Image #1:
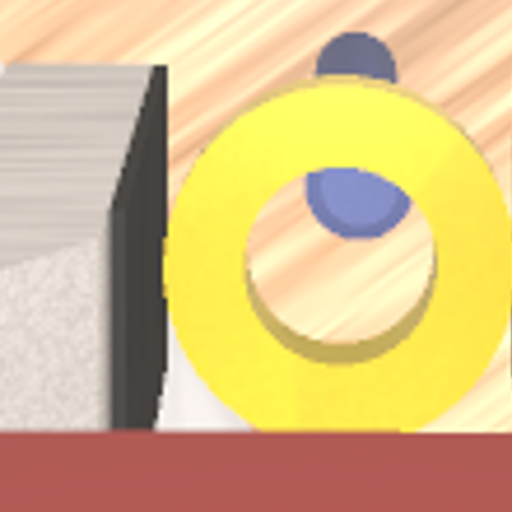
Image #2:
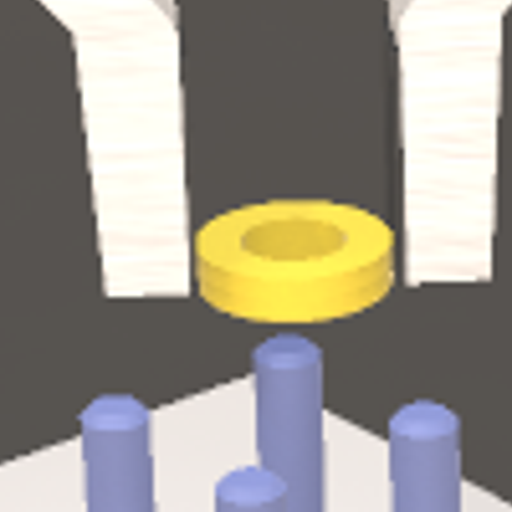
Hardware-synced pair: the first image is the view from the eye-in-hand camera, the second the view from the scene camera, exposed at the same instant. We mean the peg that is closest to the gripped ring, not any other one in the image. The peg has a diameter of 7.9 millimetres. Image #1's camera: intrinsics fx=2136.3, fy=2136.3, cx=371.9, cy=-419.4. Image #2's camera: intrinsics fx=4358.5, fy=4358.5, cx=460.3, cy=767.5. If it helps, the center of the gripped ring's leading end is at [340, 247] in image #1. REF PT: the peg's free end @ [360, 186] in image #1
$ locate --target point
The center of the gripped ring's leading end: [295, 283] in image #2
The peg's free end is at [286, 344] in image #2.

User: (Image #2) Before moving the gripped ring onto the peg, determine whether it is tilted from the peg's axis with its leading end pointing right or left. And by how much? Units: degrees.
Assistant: 0 degrees
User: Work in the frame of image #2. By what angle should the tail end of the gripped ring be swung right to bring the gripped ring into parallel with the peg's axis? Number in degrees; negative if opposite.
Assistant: 0
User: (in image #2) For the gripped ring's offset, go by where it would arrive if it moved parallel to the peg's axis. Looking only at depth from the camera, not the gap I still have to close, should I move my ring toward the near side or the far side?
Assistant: Toward the near side.
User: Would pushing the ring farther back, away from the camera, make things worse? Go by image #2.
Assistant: Yes
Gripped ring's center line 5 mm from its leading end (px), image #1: [340, 264]
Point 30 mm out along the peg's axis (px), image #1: [363, 287]
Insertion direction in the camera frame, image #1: [-0.01, 0.09, 1.00]
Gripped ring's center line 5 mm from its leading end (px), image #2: [293, 243]
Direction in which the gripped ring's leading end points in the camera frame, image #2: [0.01, 0.87, 0.50]
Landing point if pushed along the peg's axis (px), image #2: [296, 334]
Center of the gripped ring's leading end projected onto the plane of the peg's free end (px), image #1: [340, 227]
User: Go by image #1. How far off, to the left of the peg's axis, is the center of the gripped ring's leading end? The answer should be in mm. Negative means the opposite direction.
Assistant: 1.3
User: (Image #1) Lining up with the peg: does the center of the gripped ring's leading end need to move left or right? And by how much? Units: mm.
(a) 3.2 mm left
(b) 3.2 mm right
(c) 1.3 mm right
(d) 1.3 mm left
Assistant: c
